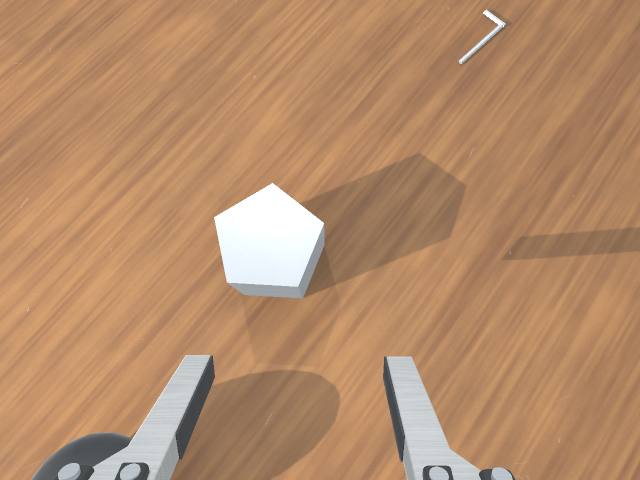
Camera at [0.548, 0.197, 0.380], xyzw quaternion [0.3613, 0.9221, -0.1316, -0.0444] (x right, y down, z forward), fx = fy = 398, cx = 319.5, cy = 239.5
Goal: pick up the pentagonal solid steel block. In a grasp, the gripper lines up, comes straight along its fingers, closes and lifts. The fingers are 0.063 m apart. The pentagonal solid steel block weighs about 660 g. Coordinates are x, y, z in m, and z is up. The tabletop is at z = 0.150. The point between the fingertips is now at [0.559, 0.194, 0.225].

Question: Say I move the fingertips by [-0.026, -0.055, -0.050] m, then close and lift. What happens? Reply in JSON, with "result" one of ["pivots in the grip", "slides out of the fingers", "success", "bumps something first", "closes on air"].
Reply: {"result": "success"}

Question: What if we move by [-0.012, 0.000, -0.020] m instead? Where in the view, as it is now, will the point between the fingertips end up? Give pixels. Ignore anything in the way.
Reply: [322, 343]

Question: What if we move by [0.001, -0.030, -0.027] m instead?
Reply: [255, 315]
